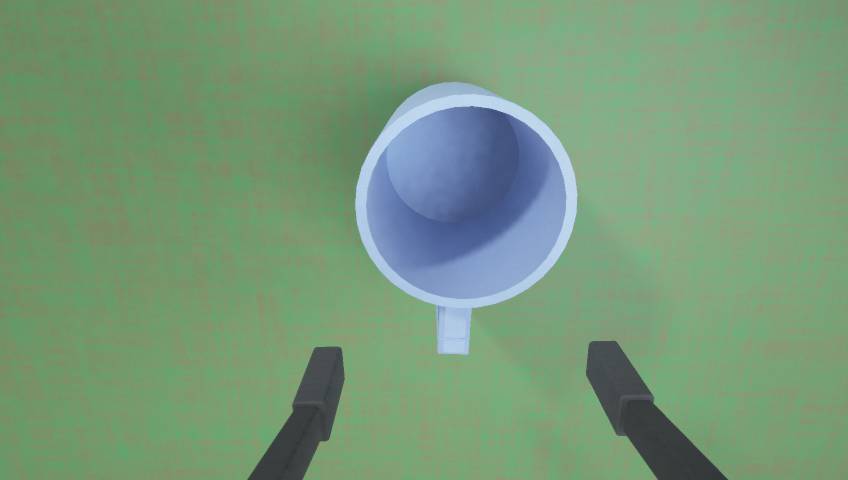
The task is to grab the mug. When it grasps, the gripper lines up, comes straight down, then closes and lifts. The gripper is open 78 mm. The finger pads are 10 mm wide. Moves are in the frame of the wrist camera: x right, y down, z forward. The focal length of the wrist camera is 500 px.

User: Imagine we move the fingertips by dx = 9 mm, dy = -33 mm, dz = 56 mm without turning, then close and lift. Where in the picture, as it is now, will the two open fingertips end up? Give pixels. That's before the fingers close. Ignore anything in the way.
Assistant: (385, 256) and (565, 252)

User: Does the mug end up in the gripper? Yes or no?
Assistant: Yes
